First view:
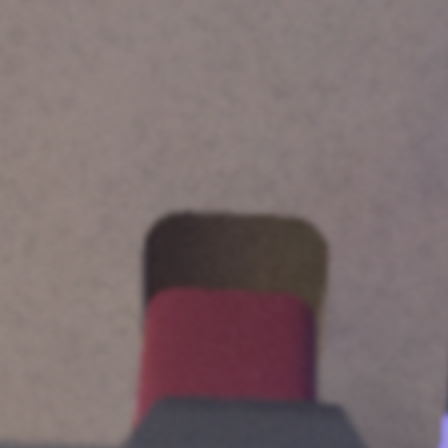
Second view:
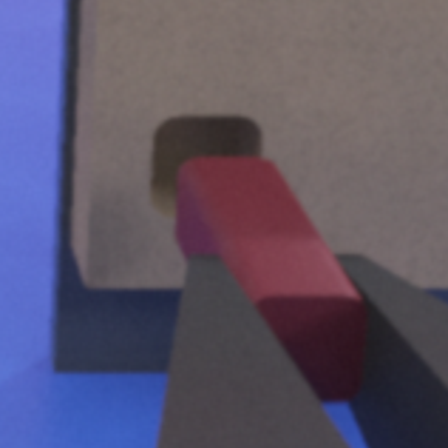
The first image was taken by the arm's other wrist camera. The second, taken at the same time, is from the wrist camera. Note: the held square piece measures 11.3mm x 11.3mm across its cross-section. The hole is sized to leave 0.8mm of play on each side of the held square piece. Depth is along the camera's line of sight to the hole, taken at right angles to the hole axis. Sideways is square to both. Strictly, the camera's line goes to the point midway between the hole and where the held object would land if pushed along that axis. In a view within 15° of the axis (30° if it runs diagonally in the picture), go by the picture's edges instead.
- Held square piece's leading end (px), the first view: (229, 368)
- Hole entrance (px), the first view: (234, 298)
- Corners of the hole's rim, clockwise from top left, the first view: (143, 208), (331, 217), (321, 384), (141, 376)
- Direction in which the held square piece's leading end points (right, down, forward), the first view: [-0.01, -0.54, 0.84]
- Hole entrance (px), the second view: (206, 167)
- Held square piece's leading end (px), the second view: (226, 204)
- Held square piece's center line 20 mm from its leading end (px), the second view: (271, 289)
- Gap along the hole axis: 10.4 mm
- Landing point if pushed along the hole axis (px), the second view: (206, 167)
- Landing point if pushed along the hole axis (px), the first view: (233, 297)

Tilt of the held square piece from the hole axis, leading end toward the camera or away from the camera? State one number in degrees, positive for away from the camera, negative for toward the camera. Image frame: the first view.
0

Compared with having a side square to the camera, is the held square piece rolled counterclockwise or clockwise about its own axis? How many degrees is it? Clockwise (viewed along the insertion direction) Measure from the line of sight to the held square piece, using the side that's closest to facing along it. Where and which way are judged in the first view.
1 deg counterclockwise

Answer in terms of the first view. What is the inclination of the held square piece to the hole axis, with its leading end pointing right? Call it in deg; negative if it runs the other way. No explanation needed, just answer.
0
